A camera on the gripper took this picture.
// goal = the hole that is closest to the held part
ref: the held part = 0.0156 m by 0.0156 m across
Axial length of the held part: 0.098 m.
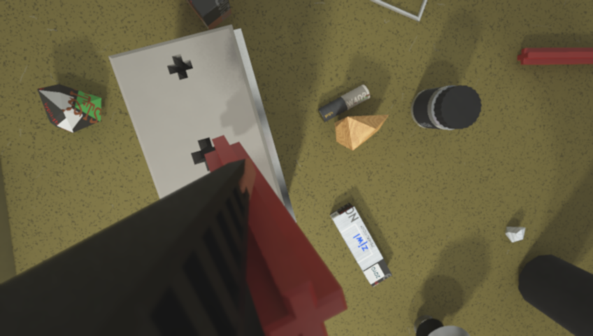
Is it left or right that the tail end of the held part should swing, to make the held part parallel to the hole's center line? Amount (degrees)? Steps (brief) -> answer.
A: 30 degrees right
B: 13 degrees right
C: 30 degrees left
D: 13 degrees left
Tip at [223, 152]
50 mm back along its center line: [249, 203]
If it were straight, that would be at [208, 171]
The difference has a component of 39.4 px right
At about 3.46 px/mm, that's 39.4 / 3.46 = 11.4 mm
Its tail end leans asin(11.4 / 50) = 13° that way, so its tip points left
Answer: D
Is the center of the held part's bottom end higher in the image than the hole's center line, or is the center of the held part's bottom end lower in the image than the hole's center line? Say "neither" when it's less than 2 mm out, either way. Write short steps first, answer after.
Tip at [223, 152], hole at [208, 154]
Gap along the axis ≈ 26.3 mm
Pushed straight in, it lands at [228, 147]
Its miss has a component of 6.8 px toward the top of the picture
Scale that way ≈ 1.97 px/mm
Offset = 6.8 / 1.97 = 3.5 mm
Answer: higher
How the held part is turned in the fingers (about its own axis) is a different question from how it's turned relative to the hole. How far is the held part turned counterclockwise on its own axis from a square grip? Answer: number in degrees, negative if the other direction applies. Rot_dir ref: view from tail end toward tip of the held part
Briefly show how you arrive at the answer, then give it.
Across its tip, its midline runs from [208, 158] to [238, 147]
Square in the fingers, that would run from [208, 158] to [238, 147]
So it's rolled about 0°
Answer: 0
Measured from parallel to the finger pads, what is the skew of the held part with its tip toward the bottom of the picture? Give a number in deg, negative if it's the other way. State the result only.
0
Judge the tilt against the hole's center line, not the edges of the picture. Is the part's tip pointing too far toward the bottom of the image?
No
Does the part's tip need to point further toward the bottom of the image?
Yes
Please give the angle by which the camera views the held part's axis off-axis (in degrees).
20 degrees
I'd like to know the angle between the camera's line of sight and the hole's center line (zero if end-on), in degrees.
10 degrees
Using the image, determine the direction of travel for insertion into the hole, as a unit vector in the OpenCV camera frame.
[-0.12, -0.15, 0.98]
